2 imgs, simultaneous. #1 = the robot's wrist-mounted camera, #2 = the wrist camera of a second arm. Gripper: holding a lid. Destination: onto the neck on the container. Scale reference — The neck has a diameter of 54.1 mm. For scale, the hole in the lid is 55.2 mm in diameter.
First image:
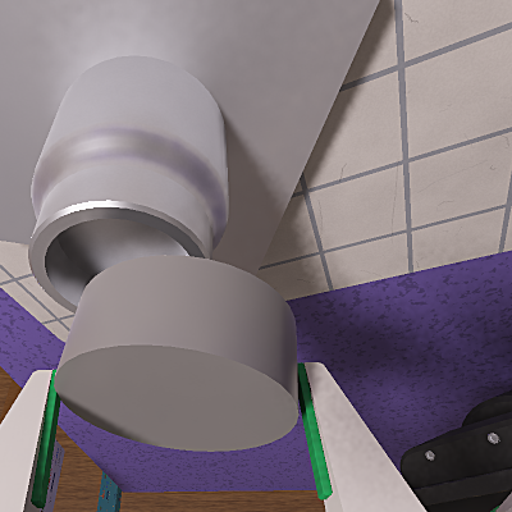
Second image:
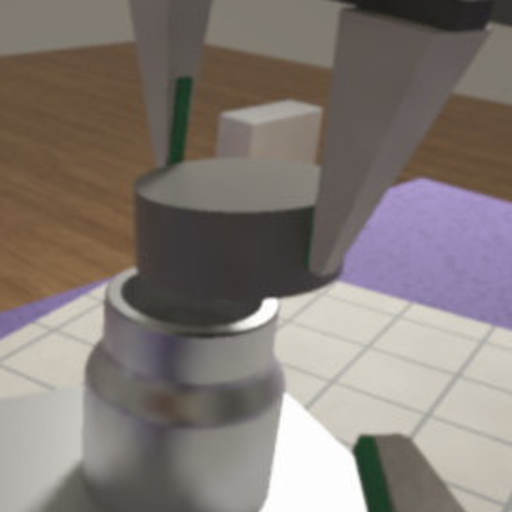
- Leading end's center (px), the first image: (185,327)
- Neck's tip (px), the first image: (121,276)
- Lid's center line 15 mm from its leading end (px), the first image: (178,377)
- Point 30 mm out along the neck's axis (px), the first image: (106,364)
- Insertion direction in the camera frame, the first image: [0.04, -0.79, 0.61]
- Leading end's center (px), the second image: (237,263)
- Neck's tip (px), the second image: (191,294)
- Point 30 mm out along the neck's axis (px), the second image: (200,201)
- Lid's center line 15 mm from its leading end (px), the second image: (238,212)
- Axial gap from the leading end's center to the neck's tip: 17.9 mm
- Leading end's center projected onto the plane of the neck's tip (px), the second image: (230,320)
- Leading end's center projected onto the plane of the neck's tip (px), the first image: (187,278)
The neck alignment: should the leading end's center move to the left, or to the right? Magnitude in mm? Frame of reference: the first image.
19.6 mm left
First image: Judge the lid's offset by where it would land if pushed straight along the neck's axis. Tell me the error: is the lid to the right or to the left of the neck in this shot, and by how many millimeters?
To the right, 19.6 millimeters
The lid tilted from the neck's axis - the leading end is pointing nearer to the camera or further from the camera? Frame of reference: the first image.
Nearer
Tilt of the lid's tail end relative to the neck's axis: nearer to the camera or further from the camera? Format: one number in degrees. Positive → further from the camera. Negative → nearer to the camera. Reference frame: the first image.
2
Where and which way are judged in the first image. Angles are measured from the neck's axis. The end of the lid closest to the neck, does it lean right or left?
It leans right.
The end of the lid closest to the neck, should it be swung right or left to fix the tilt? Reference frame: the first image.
It should be swung left.
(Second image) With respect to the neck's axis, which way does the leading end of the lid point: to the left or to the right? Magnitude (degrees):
5° right
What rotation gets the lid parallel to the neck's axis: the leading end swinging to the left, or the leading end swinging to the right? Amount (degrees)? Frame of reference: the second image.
5° left
